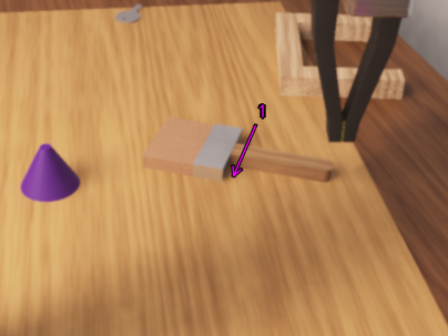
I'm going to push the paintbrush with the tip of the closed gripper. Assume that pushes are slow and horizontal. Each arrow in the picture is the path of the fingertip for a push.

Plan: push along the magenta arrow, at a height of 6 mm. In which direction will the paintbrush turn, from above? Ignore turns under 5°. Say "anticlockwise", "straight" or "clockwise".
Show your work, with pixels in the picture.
The push goes from (255, 125) to (233, 175).
In the picture, it goes mostly down.
The center of mass is at (221, 152).
The push's line passes right of the center of mass.
Pushing down, right of the center of mass, turns it clockwise.
Answer: clockwise
